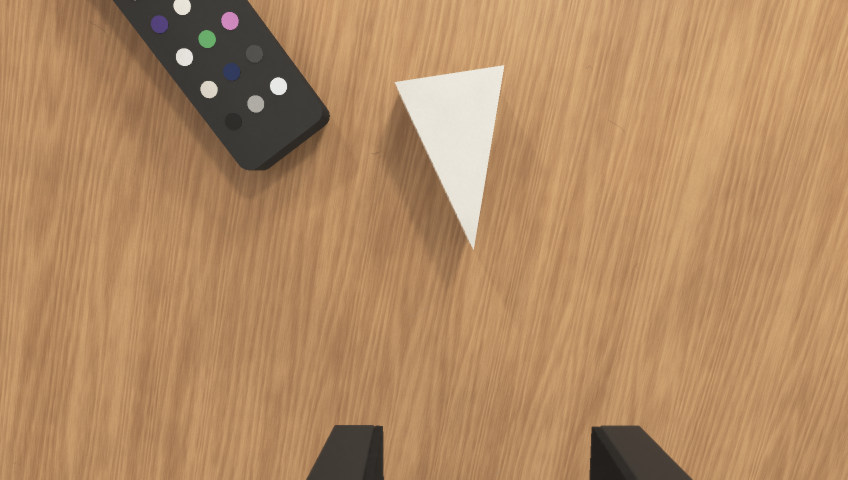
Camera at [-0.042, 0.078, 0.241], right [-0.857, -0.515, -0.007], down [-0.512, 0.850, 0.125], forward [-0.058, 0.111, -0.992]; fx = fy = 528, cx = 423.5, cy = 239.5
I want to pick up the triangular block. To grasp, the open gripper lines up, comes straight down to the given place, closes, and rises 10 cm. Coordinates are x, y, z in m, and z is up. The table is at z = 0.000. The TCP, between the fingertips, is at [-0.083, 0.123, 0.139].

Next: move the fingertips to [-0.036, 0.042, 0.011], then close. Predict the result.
A finger hits the triangular block on the way in.

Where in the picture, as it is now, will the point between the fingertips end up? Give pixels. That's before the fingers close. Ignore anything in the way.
[459, 93]

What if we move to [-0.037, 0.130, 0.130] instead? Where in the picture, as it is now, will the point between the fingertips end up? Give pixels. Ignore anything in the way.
[283, 370]
